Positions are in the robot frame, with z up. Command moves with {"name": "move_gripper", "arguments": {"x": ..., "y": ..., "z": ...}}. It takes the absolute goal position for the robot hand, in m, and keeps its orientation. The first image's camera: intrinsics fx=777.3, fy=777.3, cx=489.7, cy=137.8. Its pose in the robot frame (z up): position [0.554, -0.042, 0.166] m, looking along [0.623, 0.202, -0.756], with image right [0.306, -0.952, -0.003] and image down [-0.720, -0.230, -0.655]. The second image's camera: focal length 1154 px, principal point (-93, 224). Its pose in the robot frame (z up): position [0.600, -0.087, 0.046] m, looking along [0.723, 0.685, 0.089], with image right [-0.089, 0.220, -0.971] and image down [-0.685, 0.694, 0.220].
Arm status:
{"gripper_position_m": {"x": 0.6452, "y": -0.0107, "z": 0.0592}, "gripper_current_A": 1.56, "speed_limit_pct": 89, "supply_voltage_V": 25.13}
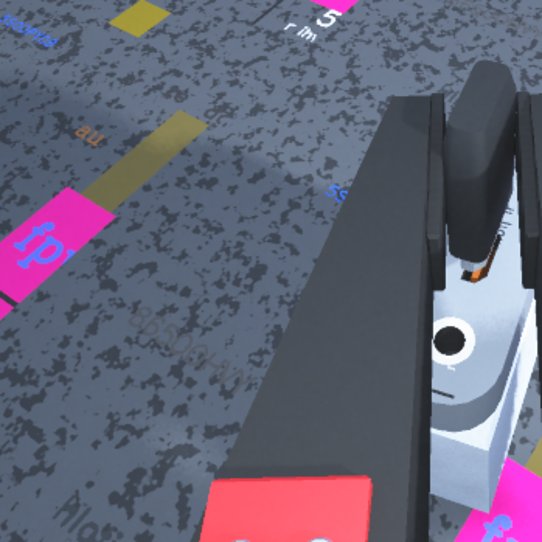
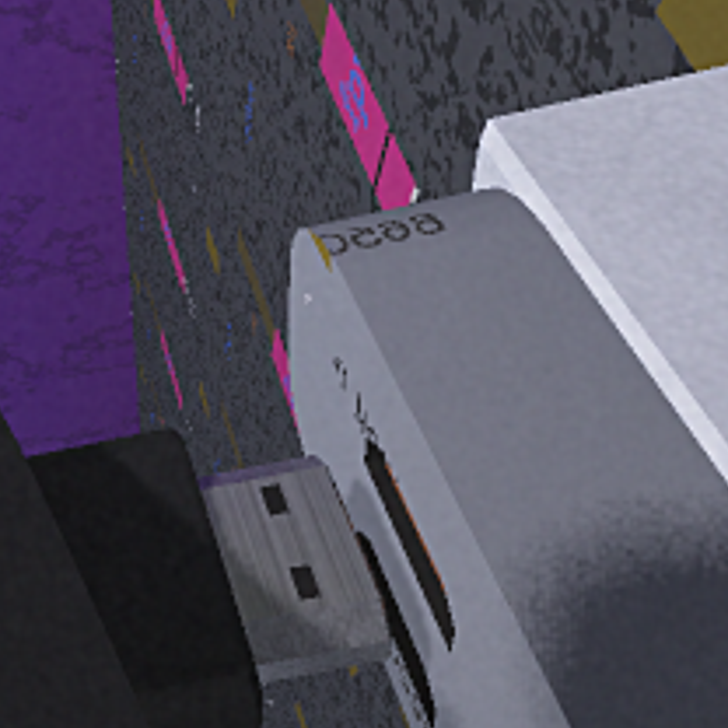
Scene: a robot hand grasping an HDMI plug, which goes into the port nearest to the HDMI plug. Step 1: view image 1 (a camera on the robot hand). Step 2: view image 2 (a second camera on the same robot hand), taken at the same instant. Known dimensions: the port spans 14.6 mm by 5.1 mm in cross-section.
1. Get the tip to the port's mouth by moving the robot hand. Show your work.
Now at {"x": 0.6452, "y": -0.0107, "z": 0.0592}
Move by {"x": 0.0001, "y": -0.0001, "z": -0.0036}
x: 0.6452 + 0.0001 = 0.6453
y: -0.0107 - 0.0001 = -0.0108
z: 0.0592 - 0.0036 = 0.0556
So: {"name": "move_gripper", "arguments": {"x": 0.6453, "y": -0.0108, "z": 0.0556}}
